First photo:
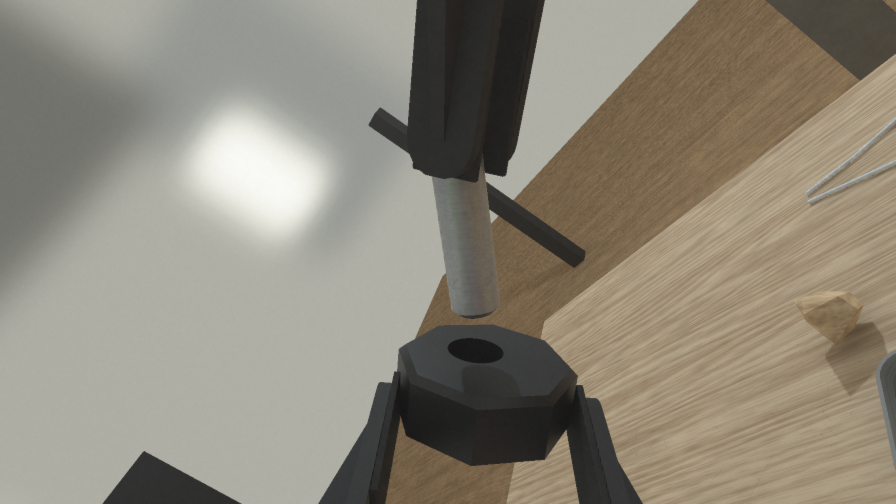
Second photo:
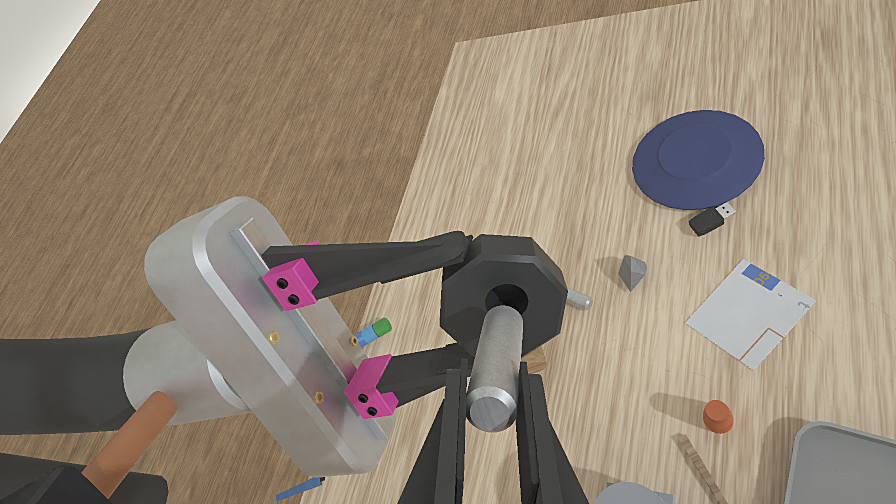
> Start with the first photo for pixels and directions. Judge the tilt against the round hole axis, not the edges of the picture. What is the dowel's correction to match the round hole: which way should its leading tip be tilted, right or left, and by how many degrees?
Left, 13 degrees

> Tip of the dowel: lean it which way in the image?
Left

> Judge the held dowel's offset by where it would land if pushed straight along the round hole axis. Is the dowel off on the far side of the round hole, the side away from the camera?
No

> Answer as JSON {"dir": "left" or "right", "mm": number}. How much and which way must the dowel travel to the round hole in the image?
{"dir": "right", "mm": 0.9}

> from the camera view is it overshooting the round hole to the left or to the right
to the left

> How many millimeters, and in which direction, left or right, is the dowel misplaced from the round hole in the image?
0.9 mm, left

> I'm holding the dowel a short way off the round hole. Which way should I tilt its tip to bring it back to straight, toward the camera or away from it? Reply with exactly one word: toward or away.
toward

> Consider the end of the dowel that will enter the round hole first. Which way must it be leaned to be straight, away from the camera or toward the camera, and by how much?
Toward the camera, 3°
